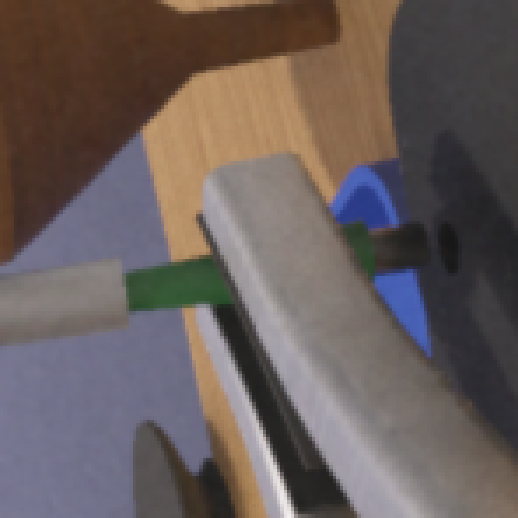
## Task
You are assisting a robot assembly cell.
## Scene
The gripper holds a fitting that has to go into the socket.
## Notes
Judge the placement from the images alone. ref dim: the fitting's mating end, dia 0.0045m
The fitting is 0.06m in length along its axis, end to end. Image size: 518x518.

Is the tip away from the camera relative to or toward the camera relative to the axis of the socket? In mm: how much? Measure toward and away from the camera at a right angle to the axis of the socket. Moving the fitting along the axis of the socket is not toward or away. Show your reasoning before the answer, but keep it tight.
Tip at [423, 244], socket at [449, 248]
Gap along the axis ≈ 2.3 mm
Pushed straight in, it lands at [444, 240]
Its miss has a component of 3.5 px away from the camera
Scale that way ≈ 4.15 px/mm
Offset = 3.5 / 4.15 = 0.8 mm
=> Away, 0.8 mm
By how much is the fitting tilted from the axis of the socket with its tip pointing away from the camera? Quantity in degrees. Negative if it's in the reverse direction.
-8
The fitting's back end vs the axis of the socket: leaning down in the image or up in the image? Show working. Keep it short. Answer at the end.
Tip at [423, 244]
30 mm back along its center line: [118, 294]
If it were straight, that would be at [125, 304]
The difference has a component of 11.2 px up in the image
At about 10.88 px/mm, that's 11.2 / 10.88 = 1.0 mm
Its back end leans asin(1.0 / 30) = 2° that way, so its tip points down in the image
=> Up
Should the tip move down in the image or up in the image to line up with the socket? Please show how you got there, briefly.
Tip at [423, 244], socket at [449, 248]
Gap along the axis ≈ 2.3 mm
Pushed straight in, it lands at [444, 240]
Its miss has a component of 8.8 px up in the image
Scale that way ≈ 10.67 px/mm
Offset = 8.8 / 10.67 = 0.8 mm
=> Down
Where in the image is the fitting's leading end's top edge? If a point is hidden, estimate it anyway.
[419, 220]
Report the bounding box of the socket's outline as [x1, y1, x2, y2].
[437, 221, 461, 275]
